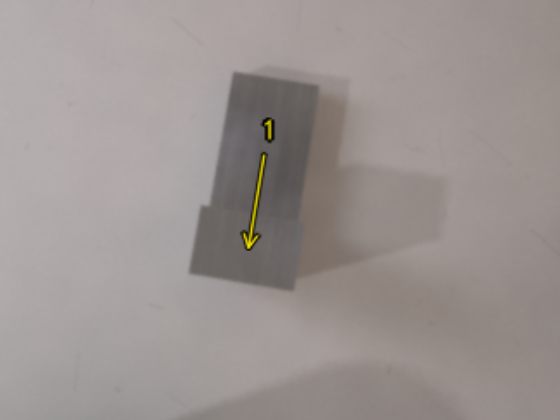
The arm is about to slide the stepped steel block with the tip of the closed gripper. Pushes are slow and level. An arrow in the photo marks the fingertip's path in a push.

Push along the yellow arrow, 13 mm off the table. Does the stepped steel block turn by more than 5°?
No
